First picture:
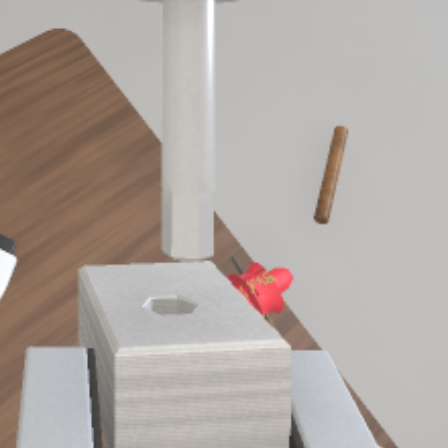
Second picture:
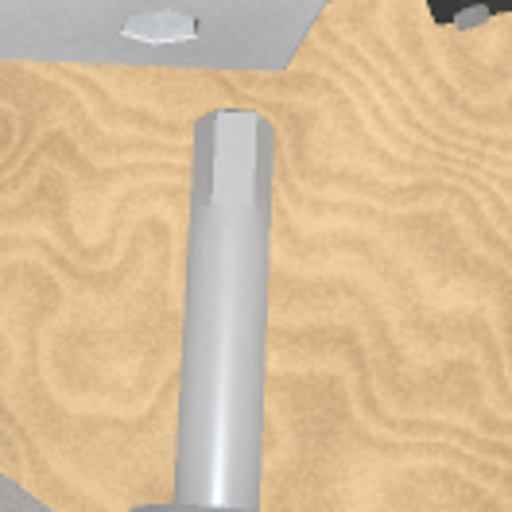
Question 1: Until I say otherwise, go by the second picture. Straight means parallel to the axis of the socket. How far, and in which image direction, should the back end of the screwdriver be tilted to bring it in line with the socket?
4° to the right

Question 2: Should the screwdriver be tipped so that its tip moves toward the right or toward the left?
Its tip should move toward the left.

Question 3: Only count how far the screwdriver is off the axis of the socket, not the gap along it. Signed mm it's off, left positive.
-7.1 mm

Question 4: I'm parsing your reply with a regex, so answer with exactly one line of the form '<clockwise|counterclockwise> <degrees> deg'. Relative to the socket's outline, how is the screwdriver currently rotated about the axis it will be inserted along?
clockwise 23 deg

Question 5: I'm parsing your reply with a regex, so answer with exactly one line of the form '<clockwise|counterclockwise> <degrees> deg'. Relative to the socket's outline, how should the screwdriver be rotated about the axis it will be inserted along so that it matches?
counterclockwise 23 deg

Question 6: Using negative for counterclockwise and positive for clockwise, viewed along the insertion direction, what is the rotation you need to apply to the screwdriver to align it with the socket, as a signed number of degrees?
-23°

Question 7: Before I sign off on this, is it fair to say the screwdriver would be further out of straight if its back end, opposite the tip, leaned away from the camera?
No

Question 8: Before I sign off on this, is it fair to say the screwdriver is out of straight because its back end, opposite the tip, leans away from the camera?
No

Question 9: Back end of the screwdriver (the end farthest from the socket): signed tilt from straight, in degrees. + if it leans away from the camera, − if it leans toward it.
-2°
